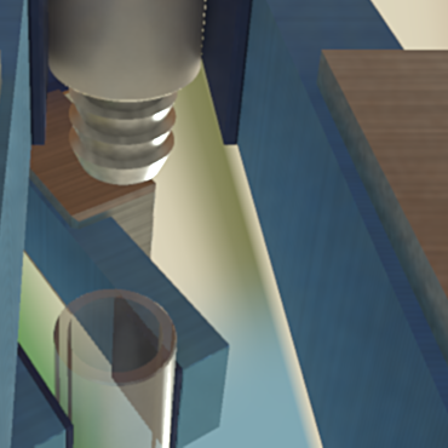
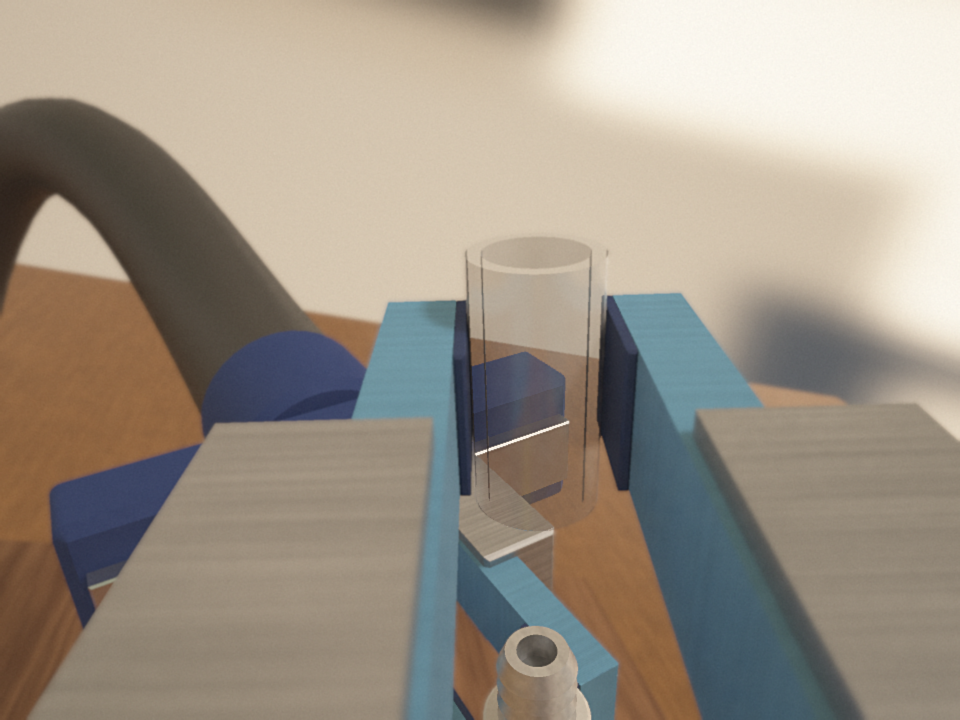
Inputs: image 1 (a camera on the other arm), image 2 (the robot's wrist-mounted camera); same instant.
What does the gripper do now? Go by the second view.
It's lined up and straight, so guide it straight on.
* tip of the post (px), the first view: [120, 158]
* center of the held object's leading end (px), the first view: [114, 333]
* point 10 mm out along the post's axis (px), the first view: [119, 218]
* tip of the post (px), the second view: [536, 650]
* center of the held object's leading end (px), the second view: [536, 493]
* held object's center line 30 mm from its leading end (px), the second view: [535, 303]
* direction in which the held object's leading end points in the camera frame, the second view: [0.03, 0.91, 0.41]
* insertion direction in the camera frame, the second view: [0.03, 0.91, 0.41]
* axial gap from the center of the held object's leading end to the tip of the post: 31.6 mm
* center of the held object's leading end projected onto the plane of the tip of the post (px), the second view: [536, 650]
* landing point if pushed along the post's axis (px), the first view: [120, 159]
